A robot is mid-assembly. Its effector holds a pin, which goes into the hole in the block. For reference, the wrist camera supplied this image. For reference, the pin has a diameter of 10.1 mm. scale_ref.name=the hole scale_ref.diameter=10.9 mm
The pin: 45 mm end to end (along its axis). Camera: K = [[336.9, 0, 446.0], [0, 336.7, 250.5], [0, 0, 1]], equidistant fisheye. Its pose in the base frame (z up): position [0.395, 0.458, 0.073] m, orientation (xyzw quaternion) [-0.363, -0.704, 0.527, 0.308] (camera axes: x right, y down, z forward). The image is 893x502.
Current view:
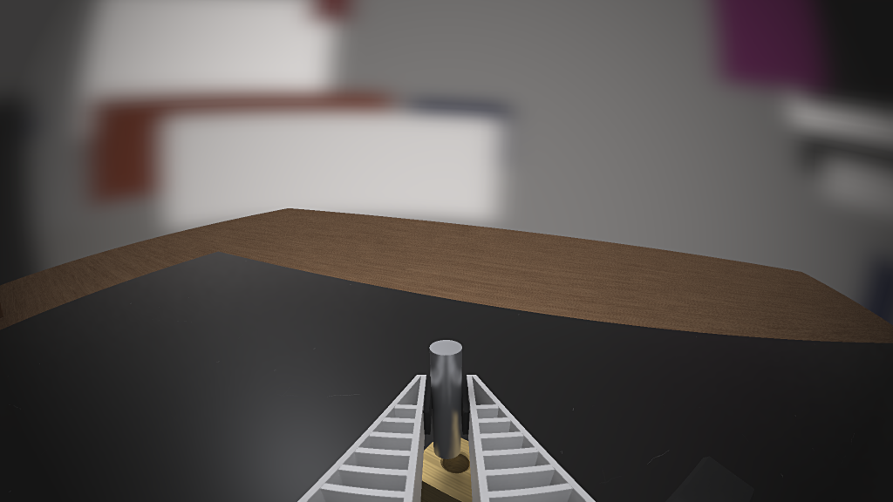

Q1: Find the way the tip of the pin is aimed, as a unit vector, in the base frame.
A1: [0.00, 0.08, -1.00]
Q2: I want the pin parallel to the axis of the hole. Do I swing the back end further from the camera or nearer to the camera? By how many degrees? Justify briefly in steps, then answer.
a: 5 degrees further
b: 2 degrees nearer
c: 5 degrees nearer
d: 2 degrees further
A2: If it were straight, the pin would be seen about 42° from end-on
It's seen about 44° from end-on
Its back end leans 44 - 42 = 2° further from the camera, so its tip points nearer to the camera
So: b
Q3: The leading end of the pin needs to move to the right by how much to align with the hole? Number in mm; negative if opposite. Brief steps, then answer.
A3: Tip at [447, 449], hole at [456, 461]
Gap along the axis ≈ 10.3 mm
Pushed straight in, it lands at [445, 466]
Its miss has a component of 9.9 px to the left
Scale that way ≈ 2.54 px/mm
Offset = 9.9 / 2.54 = 3.9 mm
So: +3.9
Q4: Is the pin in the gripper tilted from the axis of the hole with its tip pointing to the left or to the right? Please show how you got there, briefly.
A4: Tip at [447, 449]
30 mm back along its center line: [446, 387]
If it were straight, that would be at [452, 390]
The difference has a component of 6.0 px to the left
At about 3.07 px/mm, that's 6.0 / 3.07 = 2.0 mm
Its back end leans asin(2.0 / 30) = 4° that way, so its tip points to the right
So: right
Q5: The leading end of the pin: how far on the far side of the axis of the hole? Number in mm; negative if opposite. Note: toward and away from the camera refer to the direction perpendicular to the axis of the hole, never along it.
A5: -2.8
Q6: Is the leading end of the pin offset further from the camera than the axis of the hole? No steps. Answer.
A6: no
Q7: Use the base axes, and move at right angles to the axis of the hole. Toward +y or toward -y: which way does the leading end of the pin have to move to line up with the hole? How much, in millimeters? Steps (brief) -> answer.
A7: Move to the right ≈ 3.9 mm, along [-0.48, 0.88, 0.00]
Move further from the camera ≈ 2.8 mm, along [-0.88, -0.48, 0.00]
y: 3.9 × 0.88 + 2.8 × -0.48 = 2.1 mm
So: +y, 2.1 mm
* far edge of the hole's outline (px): [457, 452]
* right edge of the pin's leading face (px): [460, 450]
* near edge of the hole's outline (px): [455, 471]
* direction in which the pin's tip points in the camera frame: [0.01, 0.98, 0.21]
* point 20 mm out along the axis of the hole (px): [460, 428]
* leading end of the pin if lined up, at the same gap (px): [458, 445]
